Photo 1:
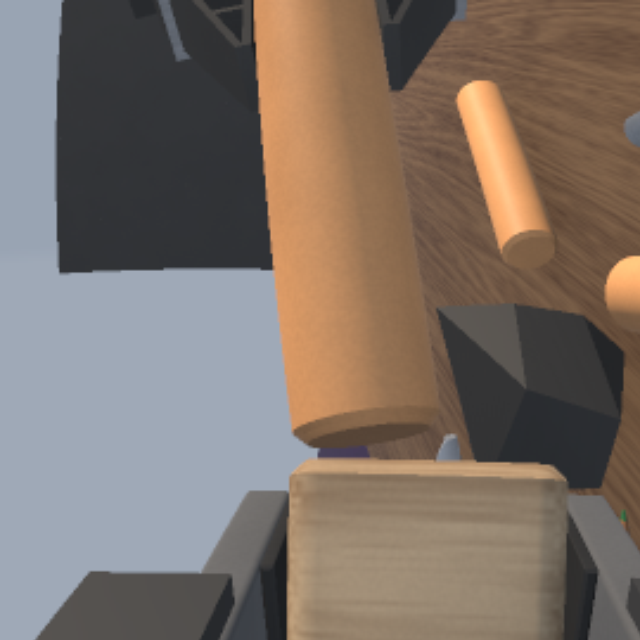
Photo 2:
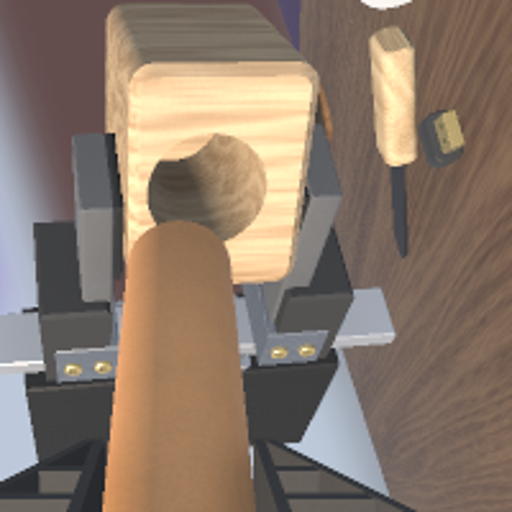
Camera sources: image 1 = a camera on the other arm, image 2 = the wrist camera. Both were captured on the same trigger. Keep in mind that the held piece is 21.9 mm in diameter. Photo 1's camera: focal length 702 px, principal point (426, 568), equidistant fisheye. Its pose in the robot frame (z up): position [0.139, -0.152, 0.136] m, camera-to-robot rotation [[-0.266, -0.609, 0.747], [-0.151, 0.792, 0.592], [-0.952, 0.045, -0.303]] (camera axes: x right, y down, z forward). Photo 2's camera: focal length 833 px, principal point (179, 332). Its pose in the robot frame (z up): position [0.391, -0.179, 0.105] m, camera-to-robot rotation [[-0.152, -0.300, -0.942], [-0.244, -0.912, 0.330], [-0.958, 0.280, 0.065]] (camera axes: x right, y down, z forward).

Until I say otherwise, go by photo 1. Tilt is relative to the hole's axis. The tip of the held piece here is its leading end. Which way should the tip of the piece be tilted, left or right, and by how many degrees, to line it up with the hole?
Left, 10 degrees
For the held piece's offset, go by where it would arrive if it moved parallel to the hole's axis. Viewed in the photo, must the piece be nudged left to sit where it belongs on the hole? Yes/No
No
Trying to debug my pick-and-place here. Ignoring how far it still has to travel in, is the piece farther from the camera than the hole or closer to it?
Closer
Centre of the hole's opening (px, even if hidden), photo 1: (412, 474)
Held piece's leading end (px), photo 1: (368, 436)
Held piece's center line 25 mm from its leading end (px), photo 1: (347, 277)
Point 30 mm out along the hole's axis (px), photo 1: (417, 301)
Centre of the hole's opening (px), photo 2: (207, 192)
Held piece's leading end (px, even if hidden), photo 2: (179, 262)
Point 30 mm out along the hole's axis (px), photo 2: (239, 262)
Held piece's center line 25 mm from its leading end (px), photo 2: (179, 328)
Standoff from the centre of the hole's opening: 4 mm
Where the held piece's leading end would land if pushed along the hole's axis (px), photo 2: (175, 252)
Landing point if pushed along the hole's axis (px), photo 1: (367, 464)
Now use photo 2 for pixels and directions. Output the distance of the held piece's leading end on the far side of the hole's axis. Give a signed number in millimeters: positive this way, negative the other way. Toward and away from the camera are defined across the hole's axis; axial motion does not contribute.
11
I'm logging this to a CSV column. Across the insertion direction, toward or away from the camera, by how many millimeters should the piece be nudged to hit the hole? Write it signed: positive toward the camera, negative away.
11
